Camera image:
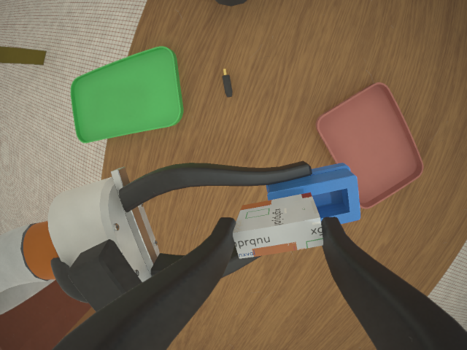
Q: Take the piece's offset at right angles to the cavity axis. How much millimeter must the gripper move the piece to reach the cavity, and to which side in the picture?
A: 21.5 mm to the right
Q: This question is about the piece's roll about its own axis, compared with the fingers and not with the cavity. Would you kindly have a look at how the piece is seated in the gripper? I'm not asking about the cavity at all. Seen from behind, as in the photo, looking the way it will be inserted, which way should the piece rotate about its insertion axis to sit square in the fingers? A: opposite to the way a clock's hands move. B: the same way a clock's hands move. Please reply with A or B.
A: B
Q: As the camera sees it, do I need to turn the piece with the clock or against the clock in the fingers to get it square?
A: with
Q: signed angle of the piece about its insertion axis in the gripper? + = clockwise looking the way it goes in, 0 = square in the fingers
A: -11°
